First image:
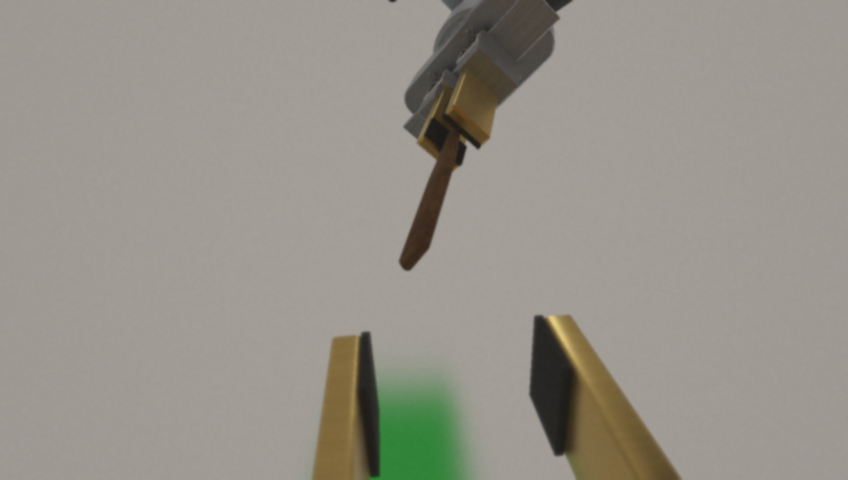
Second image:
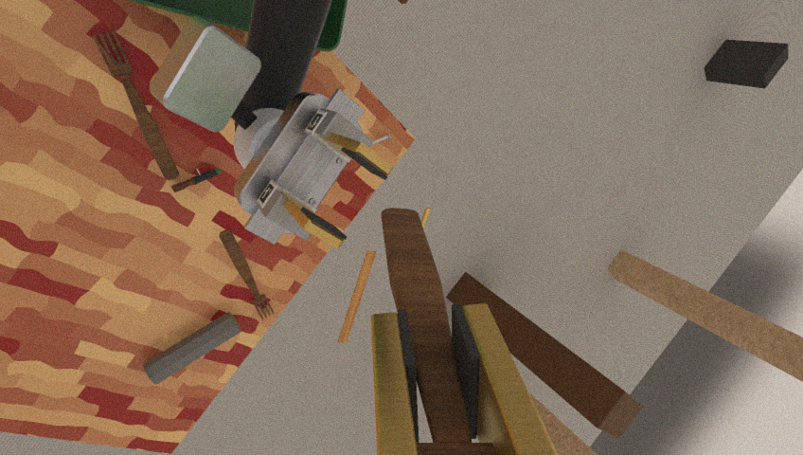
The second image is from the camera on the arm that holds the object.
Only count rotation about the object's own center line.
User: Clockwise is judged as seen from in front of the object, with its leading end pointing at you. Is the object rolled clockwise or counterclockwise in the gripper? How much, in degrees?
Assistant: 9 deg counterclockwise

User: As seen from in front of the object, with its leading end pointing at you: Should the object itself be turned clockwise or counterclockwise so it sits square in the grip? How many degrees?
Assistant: 9 deg clockwise

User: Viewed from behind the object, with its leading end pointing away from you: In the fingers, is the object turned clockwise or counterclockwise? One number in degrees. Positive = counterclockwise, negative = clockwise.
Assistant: -9

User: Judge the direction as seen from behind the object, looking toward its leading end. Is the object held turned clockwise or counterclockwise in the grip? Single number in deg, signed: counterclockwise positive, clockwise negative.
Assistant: -9

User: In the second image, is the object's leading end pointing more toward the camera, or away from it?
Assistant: Away
